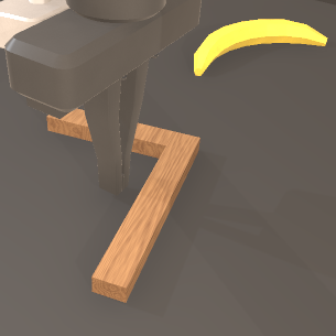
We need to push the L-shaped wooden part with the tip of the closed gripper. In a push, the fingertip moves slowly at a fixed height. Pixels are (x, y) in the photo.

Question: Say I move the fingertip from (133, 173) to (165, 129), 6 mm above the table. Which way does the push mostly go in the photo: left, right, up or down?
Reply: up

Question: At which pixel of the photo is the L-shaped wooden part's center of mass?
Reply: (134, 172)

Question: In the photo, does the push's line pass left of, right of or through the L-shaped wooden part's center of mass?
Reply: Through it

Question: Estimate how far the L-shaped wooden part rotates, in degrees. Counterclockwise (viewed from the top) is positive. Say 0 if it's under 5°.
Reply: 0
